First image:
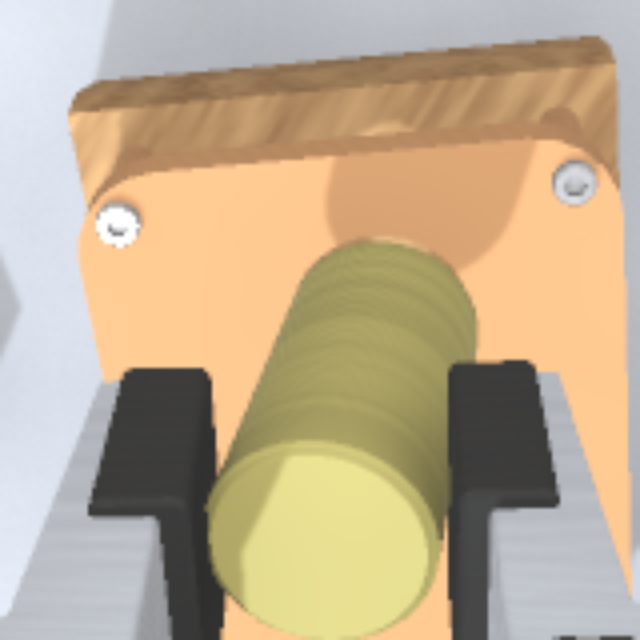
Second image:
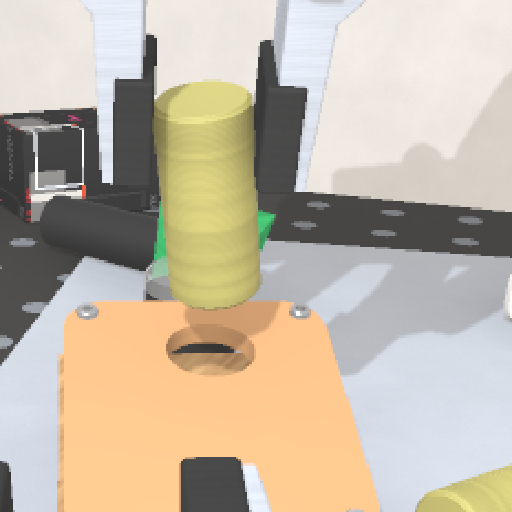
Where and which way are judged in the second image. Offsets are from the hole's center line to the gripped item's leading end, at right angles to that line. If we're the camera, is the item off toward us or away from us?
away from us

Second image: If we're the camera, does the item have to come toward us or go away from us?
toward us

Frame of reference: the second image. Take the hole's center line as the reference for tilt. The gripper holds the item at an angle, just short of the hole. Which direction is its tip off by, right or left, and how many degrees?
Right, 8 degrees

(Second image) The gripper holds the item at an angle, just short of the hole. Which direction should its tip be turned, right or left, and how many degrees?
Left, 8 degrees
